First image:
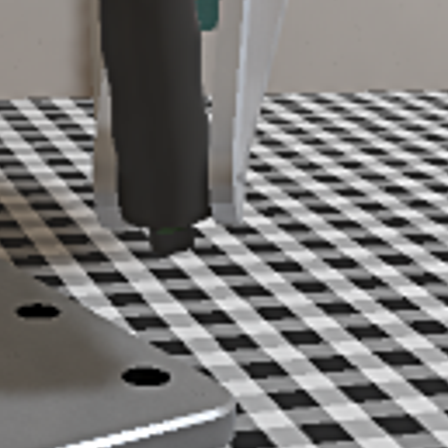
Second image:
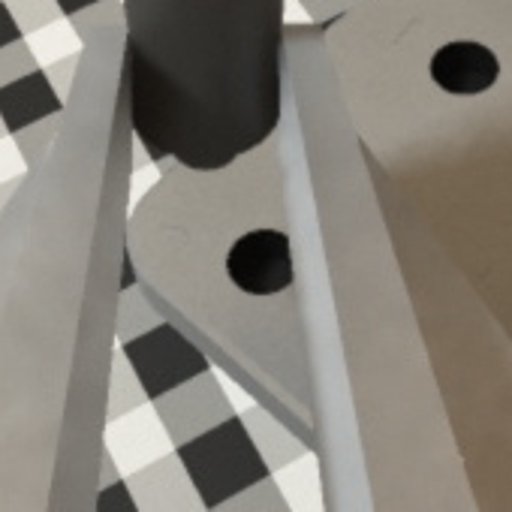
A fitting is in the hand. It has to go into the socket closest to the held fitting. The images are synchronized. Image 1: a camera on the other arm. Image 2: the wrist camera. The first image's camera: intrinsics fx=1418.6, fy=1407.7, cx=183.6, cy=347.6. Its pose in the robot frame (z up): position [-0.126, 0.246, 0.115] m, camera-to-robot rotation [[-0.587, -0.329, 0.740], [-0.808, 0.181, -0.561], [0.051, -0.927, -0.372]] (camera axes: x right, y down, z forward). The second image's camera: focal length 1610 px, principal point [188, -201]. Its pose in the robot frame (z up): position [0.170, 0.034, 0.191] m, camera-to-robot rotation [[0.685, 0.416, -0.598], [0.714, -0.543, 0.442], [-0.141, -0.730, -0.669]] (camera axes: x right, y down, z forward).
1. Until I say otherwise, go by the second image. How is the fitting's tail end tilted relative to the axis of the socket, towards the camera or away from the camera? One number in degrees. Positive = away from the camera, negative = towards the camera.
6

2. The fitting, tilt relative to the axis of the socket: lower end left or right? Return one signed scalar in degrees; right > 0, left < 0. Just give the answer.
-8
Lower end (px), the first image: [172, 245]
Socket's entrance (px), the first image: [146, 376]
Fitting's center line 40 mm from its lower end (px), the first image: [150, 35]
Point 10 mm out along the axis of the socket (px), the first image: [148, 328]
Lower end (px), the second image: [205, 144]
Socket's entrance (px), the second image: [263, 261]
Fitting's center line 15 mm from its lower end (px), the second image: [204, 51]
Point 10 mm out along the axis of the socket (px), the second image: [254, 218]
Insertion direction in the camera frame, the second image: [0.14, 0.73, 0.67]
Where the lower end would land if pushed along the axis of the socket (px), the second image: [233, 267]
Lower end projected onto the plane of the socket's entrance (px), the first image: [166, 377]
